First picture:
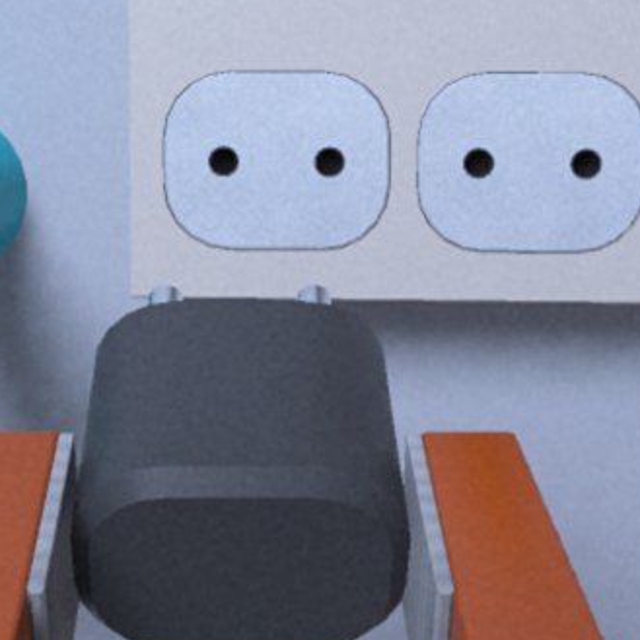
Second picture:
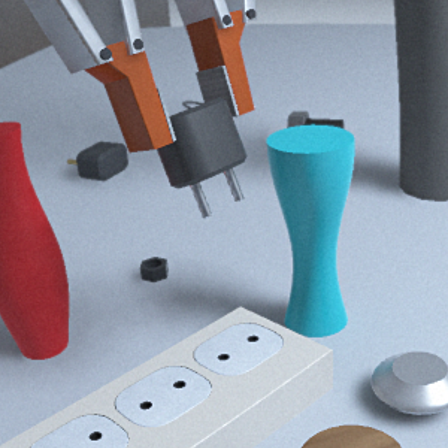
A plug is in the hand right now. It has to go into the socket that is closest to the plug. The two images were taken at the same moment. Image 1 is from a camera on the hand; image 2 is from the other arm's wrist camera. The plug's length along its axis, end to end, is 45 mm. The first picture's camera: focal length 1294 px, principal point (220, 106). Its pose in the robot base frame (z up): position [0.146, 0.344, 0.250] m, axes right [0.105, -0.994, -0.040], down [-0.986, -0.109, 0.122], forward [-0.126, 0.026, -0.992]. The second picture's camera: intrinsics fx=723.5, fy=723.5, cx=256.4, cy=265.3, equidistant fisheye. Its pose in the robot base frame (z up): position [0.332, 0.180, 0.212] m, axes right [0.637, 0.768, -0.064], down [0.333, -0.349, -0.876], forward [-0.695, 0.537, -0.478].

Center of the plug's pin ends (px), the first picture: (239, 295)
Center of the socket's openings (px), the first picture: (276, 161)
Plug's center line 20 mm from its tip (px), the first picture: (239, 403)
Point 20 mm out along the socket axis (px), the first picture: (276, 181)
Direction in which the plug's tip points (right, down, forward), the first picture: [0.01, -0.50, 0.87]
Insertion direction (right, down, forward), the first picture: [0.04, -0.12, 0.99]
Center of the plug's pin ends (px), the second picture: (224, 208)
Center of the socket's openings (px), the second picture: (238, 347)
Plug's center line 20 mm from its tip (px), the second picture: (207, 165)
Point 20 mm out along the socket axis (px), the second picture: (235, 311)
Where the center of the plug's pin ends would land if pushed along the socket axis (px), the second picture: (236, 338)
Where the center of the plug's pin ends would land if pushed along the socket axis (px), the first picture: (248, 197)
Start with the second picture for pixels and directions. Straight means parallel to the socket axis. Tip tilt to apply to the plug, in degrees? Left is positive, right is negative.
+16°
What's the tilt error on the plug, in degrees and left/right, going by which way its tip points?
16° right
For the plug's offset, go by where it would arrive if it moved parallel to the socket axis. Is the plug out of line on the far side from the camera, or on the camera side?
On the far side from the camera, 8.1 mm.
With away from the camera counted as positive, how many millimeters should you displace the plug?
-8.1 mm
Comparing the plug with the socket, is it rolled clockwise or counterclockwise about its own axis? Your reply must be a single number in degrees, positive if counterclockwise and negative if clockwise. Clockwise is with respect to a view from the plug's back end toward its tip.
0
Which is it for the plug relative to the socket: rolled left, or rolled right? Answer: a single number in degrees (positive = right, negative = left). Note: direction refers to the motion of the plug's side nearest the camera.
0
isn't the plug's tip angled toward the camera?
yes
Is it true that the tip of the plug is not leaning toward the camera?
No
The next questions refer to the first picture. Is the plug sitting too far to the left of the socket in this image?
Yes
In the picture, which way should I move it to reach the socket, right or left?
right
